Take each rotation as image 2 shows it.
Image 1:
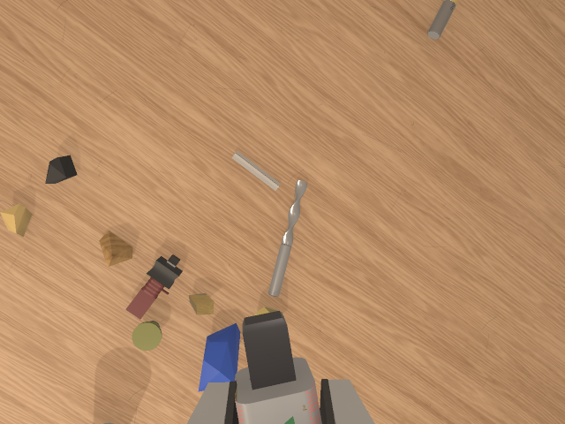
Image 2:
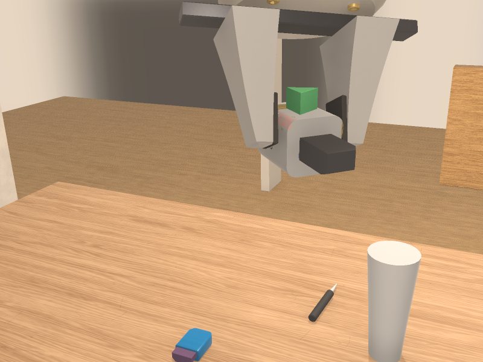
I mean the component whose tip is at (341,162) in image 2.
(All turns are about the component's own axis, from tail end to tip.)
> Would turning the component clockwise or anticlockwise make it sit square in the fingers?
clockwise
